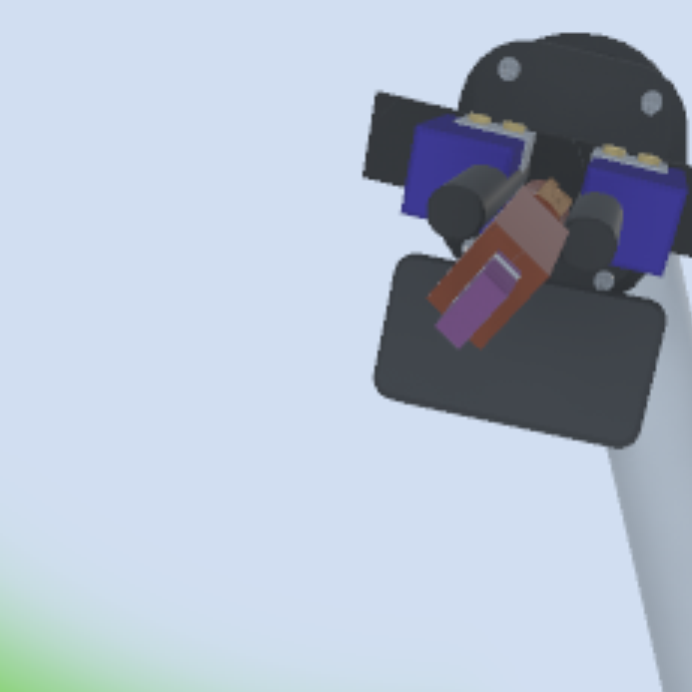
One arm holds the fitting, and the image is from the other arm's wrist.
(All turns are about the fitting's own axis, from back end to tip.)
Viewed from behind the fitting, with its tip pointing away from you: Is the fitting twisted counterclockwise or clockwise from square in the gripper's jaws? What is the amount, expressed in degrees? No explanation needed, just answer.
counterclockwise, 30°

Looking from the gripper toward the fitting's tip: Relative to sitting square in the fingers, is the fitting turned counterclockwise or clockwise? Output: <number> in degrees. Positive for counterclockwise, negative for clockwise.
30

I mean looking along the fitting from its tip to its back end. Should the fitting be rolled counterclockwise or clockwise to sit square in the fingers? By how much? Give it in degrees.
counterclockwise, 30°

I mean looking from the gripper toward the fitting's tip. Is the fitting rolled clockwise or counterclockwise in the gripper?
counterclockwise
